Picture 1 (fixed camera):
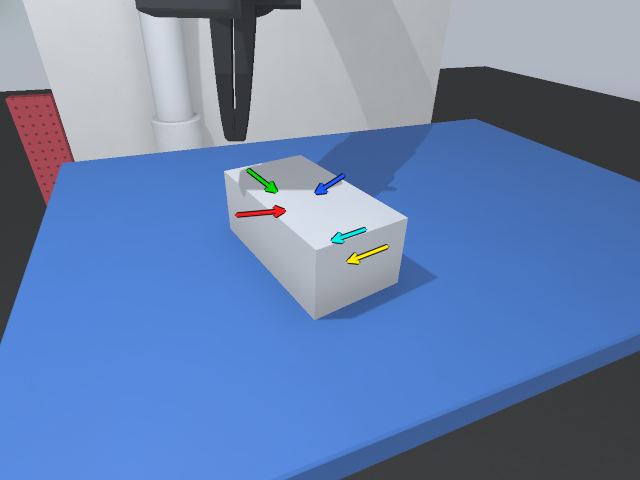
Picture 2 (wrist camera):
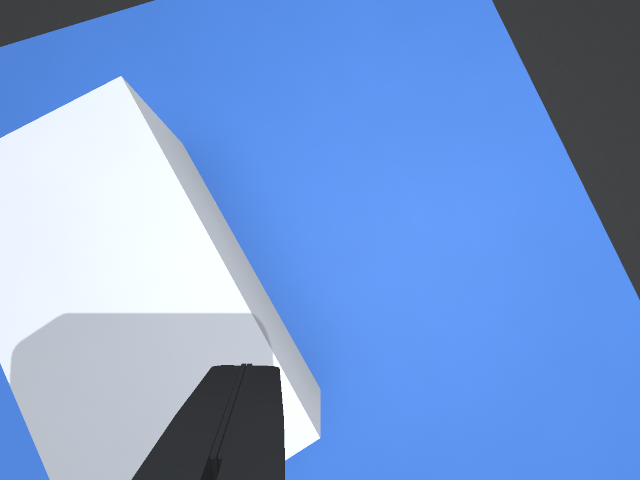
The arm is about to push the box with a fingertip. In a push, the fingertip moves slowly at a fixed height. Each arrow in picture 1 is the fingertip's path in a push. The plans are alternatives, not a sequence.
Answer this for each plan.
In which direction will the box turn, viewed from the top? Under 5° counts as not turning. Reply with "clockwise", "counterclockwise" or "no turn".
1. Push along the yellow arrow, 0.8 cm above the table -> clockwise
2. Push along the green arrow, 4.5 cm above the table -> no turn
